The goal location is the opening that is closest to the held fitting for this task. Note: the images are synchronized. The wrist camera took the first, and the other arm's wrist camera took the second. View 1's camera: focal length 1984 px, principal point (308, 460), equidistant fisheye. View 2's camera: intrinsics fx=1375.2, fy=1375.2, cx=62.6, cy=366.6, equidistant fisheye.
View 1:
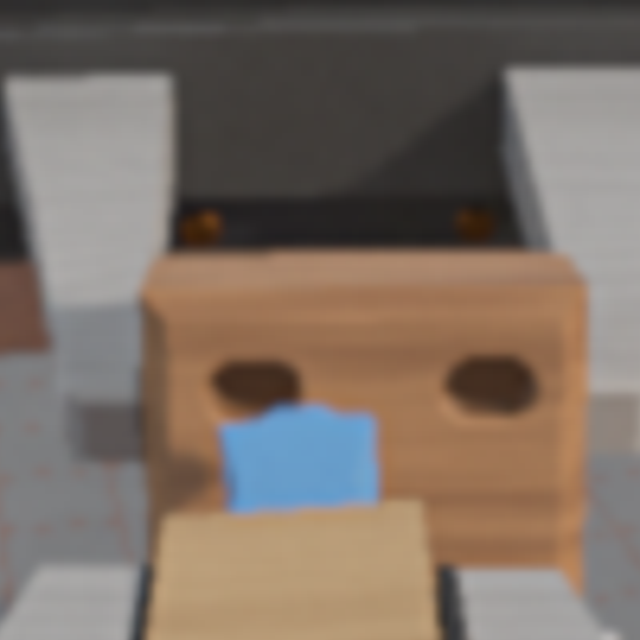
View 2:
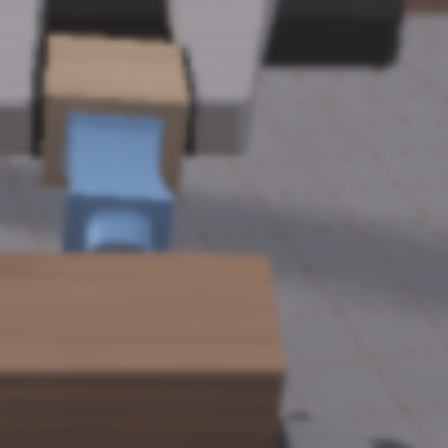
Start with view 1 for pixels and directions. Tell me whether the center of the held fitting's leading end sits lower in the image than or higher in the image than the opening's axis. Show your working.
Tip at (299, 431), opening at (253, 392)
Gap along the axis ≈ 8.1 mm
Pushed straight in, it lands at (300, 405)
Its miss has a component of 12.8 px toward the bottom of the picture
Scale that way ≈ 12.02 px/mm
Offset = 12.8 / 12.02 = 1.1 mm
Final answer: lower

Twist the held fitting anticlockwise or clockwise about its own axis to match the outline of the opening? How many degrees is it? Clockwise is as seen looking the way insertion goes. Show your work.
Across its tip, its midline runs from (256, 434) to (343, 428)
Matched to the opening, that would run from (256, 431) to (343, 430)
So it's rolled about 4° anticlockwise
Final answer: clockwise, 4 deg

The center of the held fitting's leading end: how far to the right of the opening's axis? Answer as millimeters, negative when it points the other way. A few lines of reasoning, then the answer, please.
Tip at (299, 431), opening at (253, 392)
Gap along the axis ≈ 8.1 mm
Pushed straight in, it lands at (300, 405)
Its miss has a component of 46.4 px to the right
Scale that way ≈ 12.52 px/mm
Offset = 46.4 / 12.52 = 3.7 mm
Final answer: 3.7

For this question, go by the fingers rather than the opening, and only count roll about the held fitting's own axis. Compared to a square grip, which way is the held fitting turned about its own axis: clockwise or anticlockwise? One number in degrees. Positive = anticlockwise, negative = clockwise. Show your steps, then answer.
Across its tip, its midline runs from (256, 434) to (343, 428)
Square in the fingers, that would run from (256, 431) to (343, 431)
So it's rolled about 5° anticlockwise
Final answer: 5

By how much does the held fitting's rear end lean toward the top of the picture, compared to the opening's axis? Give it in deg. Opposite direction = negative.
-8

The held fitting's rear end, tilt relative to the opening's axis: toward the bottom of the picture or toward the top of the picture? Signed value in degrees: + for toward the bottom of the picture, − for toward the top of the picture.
8
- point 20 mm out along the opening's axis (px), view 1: (246, 460)
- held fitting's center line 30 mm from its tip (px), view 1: (299, 621)
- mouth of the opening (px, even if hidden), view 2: (160, 305)
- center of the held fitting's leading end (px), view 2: (119, 259)
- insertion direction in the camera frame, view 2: [-0.01, 0.69, -0.73]
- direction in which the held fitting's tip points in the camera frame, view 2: [-0.01, 0.57, -0.82]
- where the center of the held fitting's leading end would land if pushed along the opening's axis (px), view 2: (120, 313)

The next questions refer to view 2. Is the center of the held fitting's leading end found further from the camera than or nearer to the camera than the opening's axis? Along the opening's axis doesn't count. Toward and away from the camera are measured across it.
further
